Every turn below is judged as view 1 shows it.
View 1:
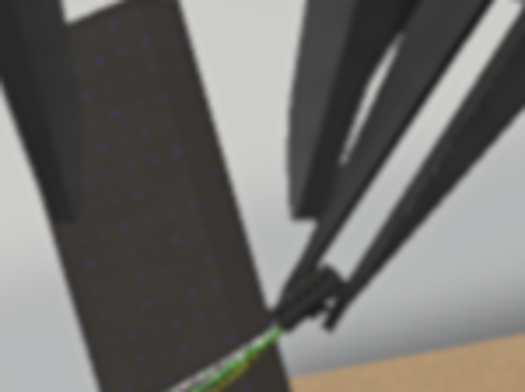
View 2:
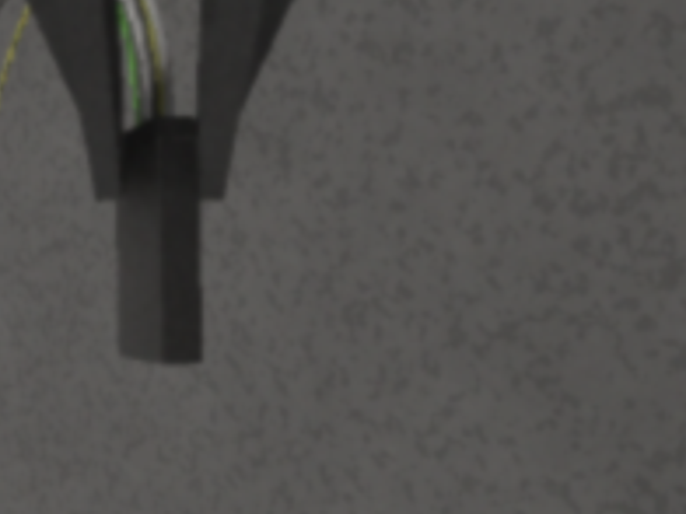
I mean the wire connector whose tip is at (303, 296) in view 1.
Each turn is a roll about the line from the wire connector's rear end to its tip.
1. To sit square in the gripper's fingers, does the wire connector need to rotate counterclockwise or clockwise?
counterclockwise
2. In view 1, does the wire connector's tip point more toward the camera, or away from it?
toward
